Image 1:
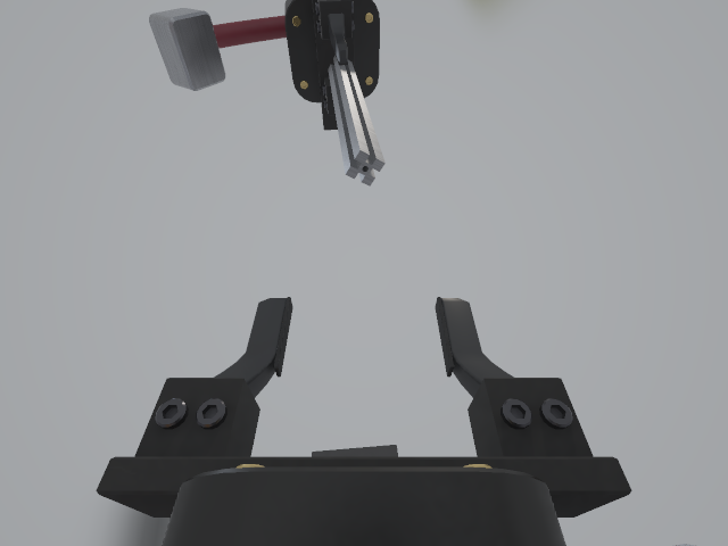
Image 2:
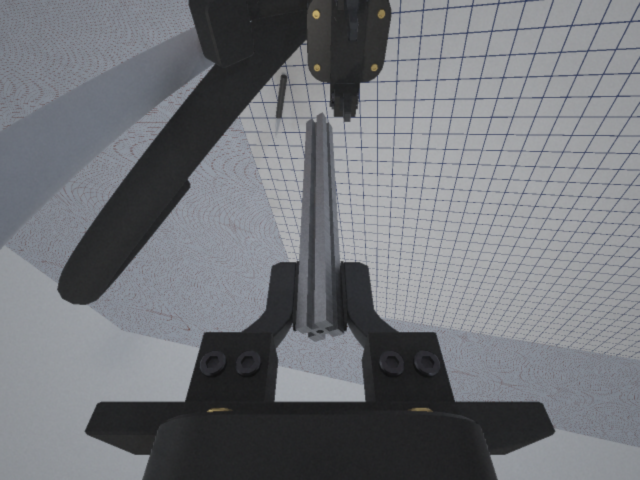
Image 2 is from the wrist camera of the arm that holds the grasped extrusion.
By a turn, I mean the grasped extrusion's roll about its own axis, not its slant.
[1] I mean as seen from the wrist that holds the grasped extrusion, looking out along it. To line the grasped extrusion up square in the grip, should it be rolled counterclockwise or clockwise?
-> Clockwise

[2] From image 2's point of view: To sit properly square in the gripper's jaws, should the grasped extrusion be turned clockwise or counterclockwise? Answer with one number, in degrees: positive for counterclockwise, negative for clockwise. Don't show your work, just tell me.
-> -32
